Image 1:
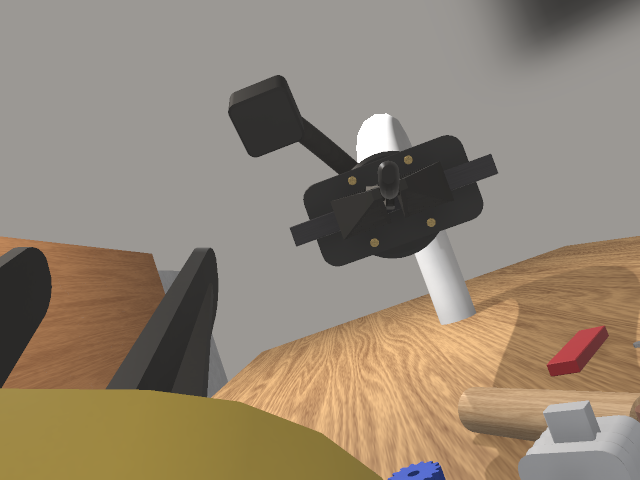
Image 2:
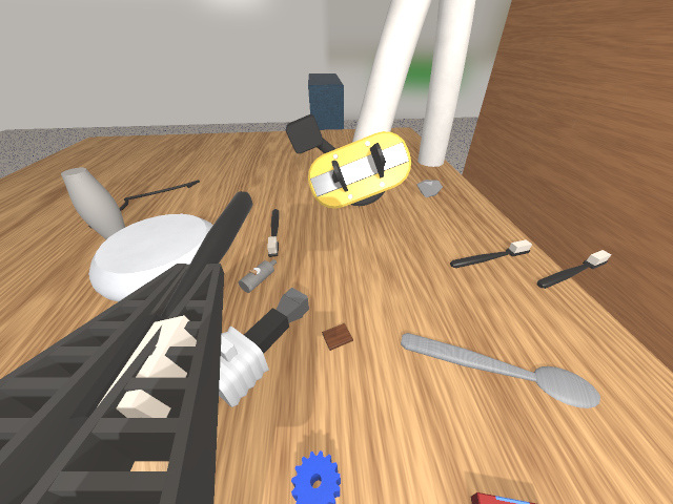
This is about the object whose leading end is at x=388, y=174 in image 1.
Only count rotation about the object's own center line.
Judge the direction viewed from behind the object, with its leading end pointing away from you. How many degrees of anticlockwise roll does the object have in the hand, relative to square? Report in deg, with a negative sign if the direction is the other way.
17

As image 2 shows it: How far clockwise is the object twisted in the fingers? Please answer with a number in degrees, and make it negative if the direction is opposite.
-17
